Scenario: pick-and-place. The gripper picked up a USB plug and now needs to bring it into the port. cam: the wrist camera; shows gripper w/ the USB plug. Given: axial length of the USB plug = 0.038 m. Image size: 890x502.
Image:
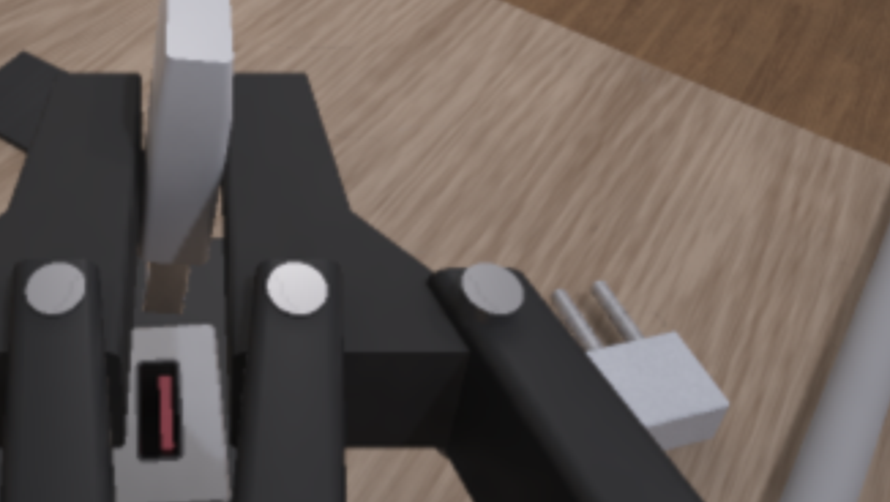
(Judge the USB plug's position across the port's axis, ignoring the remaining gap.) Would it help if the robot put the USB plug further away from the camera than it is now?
No
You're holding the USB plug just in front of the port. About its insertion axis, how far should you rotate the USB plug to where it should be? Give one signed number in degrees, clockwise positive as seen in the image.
-3°
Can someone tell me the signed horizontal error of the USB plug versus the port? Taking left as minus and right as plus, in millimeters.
+1.1 mm
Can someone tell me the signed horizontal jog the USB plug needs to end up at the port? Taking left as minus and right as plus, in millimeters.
-1.1 mm
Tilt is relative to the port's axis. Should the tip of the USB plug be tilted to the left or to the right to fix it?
The tip should be tilted to the right.
